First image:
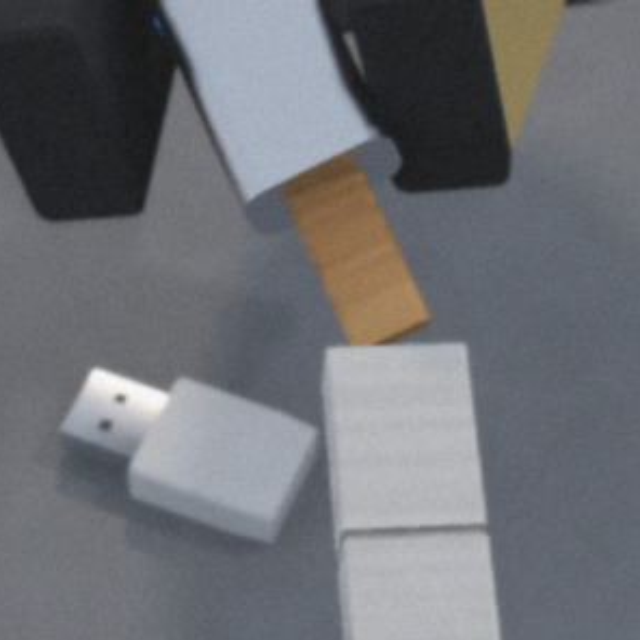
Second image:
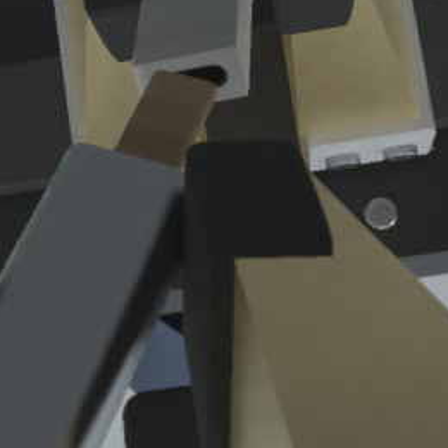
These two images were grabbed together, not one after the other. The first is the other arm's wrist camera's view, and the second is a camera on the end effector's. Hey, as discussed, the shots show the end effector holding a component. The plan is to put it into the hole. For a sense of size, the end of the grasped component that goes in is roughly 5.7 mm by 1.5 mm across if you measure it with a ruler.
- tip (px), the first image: [393, 338]
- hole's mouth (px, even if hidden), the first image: [393, 366]
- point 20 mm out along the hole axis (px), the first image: [368, 117]
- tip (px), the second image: [186, 81]
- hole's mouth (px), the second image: [189, 81]
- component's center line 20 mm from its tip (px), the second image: [96, 264]
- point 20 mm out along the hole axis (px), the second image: [175, 226]
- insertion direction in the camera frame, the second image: [0.11, -0.57, 0.82]
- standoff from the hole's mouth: 3 mm
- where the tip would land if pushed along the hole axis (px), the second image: [188, 60]
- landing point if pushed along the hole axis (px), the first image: [397, 381]
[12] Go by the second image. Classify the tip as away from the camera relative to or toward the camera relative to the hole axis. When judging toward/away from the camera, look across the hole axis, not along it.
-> toward
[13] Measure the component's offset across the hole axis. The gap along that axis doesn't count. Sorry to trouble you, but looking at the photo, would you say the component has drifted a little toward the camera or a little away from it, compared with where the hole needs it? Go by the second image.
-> toward
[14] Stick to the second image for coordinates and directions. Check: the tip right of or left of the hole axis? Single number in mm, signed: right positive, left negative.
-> 0
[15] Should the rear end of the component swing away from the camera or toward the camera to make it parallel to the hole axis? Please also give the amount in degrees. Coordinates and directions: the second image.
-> 14° toward
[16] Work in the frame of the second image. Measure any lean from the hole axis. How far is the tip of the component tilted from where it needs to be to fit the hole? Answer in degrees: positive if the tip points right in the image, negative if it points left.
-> +15°
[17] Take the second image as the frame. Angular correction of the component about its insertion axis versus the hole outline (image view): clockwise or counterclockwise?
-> counterclockwise
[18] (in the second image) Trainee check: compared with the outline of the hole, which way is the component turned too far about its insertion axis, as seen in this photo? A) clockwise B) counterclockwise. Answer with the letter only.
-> A
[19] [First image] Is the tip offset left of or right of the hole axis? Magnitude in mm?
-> 0 mm
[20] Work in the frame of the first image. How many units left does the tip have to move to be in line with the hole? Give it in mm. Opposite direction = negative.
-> 0
